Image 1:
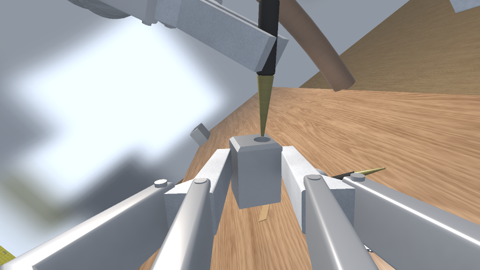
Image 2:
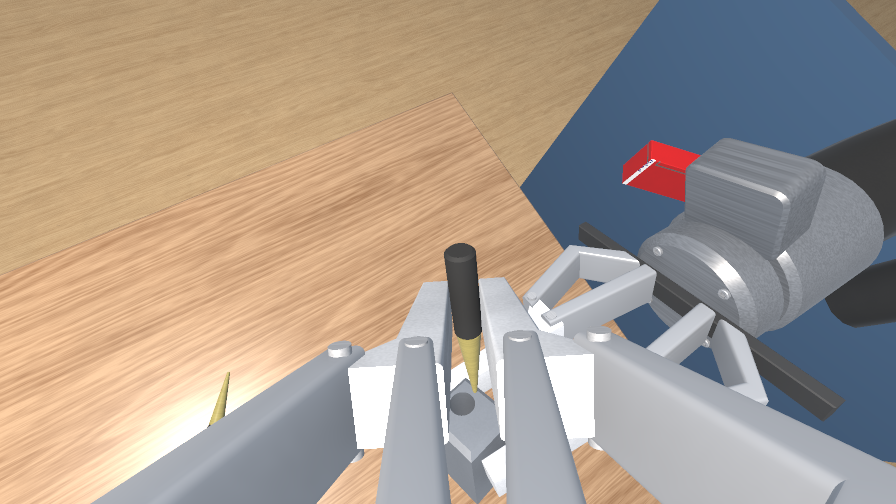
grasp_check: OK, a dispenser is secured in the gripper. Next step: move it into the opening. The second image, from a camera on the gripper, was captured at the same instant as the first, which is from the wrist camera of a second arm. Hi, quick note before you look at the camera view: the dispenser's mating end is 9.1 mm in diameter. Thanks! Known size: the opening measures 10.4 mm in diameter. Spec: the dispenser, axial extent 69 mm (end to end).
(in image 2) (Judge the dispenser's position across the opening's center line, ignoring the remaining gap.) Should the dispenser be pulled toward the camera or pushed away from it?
pulled
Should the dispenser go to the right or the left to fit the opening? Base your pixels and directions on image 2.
It should go to the left.
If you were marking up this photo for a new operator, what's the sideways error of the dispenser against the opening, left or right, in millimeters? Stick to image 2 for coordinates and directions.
Right, 5.8 mm
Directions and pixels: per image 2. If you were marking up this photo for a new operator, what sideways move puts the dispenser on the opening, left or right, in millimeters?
Left, 5.8 mm
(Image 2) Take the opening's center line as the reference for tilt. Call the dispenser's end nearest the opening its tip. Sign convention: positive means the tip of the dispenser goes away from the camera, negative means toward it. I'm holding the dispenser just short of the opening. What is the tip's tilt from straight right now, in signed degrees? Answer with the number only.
-3
